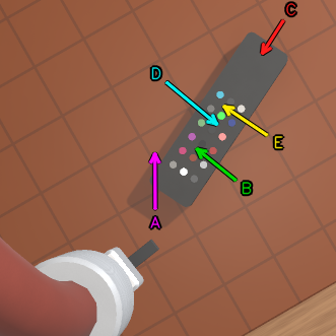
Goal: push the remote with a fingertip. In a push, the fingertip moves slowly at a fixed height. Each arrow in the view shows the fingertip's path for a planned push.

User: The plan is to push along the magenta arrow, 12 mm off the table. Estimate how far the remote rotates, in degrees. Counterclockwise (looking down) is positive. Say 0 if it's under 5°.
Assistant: -15
